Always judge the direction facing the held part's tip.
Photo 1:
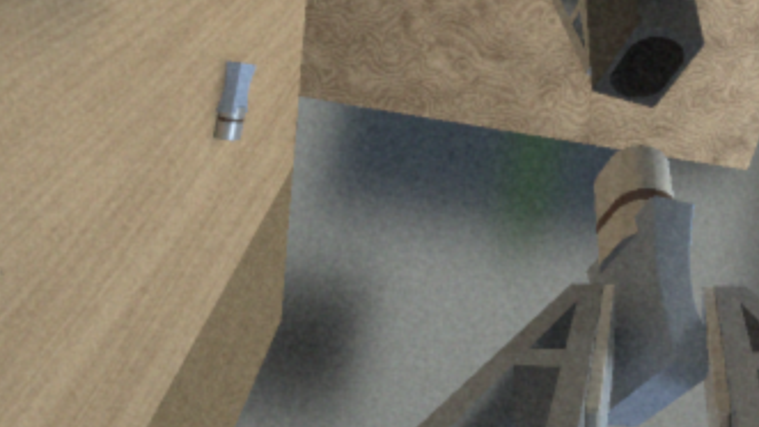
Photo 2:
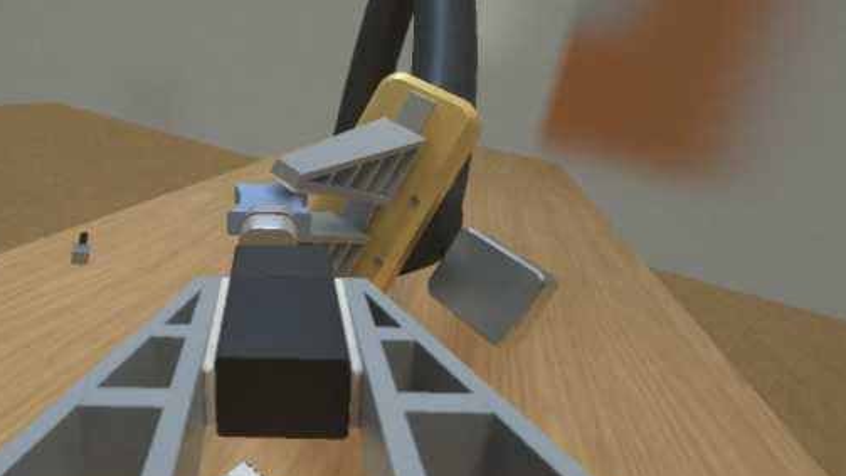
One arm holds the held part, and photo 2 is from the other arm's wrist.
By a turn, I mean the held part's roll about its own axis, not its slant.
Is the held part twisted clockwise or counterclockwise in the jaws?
counterclockwise
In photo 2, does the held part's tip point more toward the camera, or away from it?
toward
